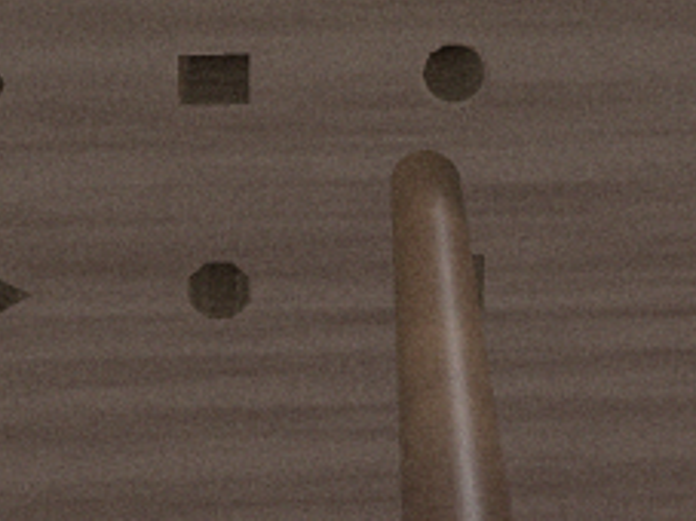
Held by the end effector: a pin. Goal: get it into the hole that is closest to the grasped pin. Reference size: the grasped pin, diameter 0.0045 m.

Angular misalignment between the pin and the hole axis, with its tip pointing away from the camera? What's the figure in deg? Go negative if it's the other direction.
-1

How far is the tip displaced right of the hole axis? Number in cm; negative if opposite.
-0.42

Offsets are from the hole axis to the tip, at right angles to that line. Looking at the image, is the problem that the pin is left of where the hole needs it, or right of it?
It's left of it.

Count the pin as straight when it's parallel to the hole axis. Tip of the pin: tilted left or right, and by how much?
Right by 5°

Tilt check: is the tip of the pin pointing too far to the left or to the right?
right

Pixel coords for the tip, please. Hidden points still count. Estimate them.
(425, 182)

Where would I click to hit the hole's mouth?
(454, 75)

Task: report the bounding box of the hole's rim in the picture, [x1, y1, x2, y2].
[424, 45, 485, 104]

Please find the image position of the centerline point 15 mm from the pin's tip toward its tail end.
(441, 350)

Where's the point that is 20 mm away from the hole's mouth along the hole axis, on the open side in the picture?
(506, 215)

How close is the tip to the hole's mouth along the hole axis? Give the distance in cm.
1.54 cm

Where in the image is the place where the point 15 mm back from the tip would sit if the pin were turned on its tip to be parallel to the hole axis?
(464, 339)

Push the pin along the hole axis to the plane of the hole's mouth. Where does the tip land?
(400, 81)

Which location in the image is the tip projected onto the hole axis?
(491, 175)
